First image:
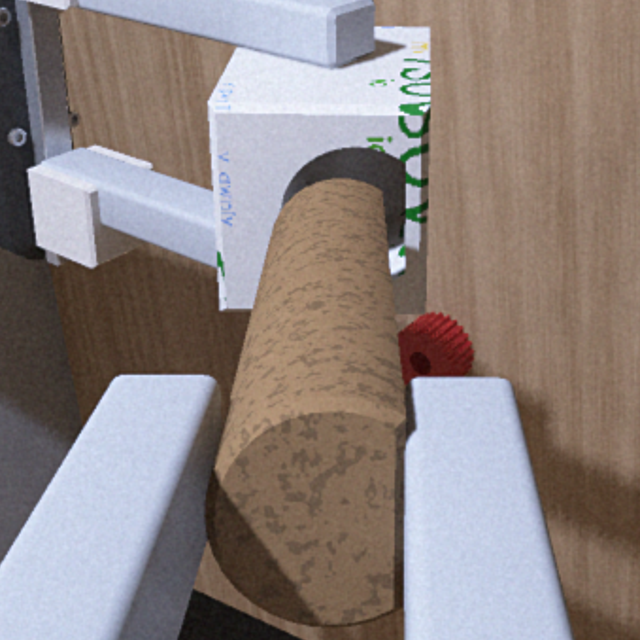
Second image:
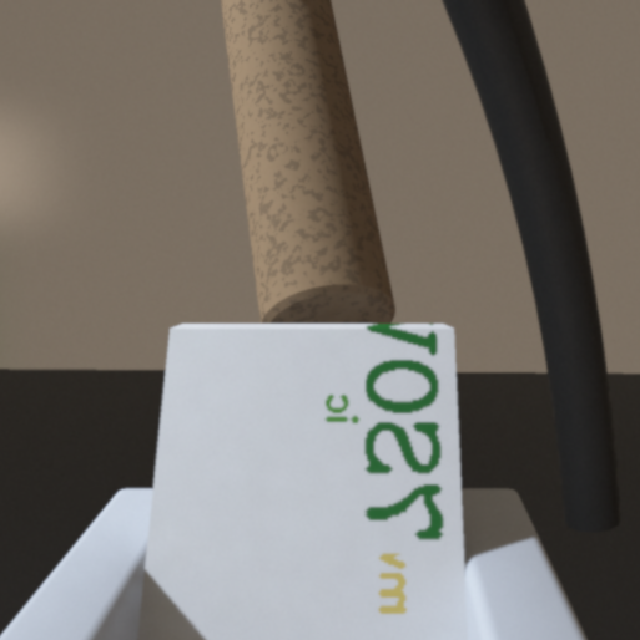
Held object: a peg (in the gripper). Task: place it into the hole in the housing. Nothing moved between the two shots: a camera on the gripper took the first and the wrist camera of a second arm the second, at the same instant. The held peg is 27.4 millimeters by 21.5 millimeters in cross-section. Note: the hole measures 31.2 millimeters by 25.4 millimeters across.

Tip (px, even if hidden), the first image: x=341, y=246
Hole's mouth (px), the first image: x=357, y=219
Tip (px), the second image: x=329, y=326
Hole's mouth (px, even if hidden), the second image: x=325, y=382
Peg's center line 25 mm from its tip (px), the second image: x=313, y=225
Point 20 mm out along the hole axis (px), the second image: x=328, y=293
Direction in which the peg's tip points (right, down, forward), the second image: [0.17, 0.89, -0.41]
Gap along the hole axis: 11.3 mm
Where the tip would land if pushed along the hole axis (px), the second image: x=328, y=377
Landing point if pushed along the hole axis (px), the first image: x=345, y=222

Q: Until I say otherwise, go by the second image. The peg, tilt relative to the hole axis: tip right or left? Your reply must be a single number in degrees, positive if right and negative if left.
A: +9

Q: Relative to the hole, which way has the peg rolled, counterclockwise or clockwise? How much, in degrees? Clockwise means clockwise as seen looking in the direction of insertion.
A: 0 deg

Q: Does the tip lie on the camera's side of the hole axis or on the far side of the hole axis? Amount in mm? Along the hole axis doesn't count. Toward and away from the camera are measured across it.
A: 2.5 mm to the camera's side

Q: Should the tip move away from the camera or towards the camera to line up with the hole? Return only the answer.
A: Away

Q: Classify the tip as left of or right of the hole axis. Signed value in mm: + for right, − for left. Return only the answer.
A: +0.5

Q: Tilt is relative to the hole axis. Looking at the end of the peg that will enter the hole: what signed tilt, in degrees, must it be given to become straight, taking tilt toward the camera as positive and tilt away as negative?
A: -4°
